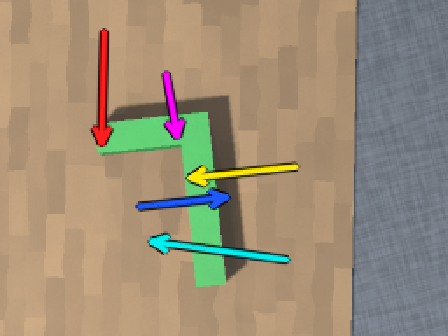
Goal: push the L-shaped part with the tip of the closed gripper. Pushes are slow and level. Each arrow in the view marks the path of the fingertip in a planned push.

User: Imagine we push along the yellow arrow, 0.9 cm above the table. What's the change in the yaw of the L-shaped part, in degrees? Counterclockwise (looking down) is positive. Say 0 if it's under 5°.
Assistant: 0
